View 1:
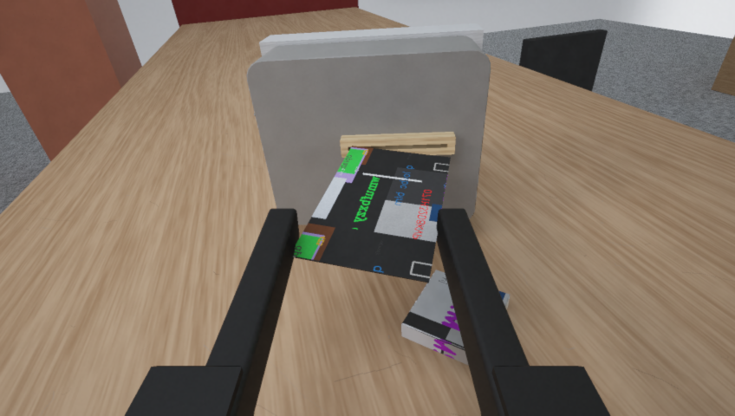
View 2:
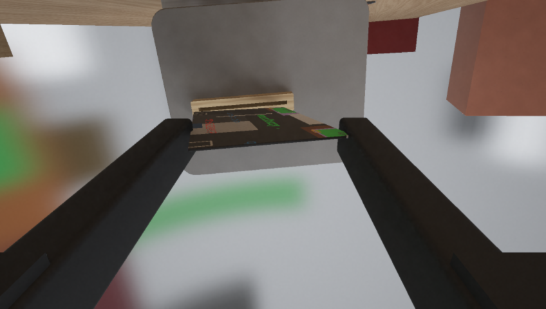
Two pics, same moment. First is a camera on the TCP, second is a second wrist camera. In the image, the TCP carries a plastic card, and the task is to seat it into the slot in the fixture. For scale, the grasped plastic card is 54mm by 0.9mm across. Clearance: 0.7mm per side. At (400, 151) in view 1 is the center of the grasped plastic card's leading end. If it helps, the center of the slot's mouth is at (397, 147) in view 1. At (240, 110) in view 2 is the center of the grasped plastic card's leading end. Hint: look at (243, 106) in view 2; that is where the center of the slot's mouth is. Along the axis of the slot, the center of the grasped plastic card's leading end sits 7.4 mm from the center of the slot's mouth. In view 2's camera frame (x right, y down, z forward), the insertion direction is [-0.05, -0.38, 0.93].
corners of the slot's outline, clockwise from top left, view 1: (347, 146), (447, 143), (447, 147), (348, 150)
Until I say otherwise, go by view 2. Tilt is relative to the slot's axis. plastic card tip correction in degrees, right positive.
11
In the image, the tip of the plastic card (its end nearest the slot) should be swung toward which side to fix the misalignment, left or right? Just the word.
right
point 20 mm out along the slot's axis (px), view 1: (397, 163)
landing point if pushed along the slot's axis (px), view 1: (399, 146)
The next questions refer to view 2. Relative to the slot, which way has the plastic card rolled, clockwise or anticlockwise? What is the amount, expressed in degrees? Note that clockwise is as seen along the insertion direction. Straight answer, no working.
clockwise, 4°
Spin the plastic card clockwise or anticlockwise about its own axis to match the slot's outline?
anticlockwise
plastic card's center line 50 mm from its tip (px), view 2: (255, 124)
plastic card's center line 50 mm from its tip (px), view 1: (378, 209)
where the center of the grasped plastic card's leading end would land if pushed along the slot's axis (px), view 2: (240, 107)
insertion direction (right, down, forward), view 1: [0.06, -0.55, 0.83]
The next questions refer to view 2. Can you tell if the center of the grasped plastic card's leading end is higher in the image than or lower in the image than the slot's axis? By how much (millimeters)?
lower, 1 mm
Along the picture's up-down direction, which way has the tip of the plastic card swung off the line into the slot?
Downward
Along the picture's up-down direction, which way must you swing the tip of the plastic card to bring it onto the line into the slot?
Upward
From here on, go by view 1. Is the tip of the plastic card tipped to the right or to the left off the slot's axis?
right
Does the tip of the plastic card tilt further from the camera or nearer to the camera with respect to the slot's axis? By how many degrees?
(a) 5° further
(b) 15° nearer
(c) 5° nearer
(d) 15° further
c
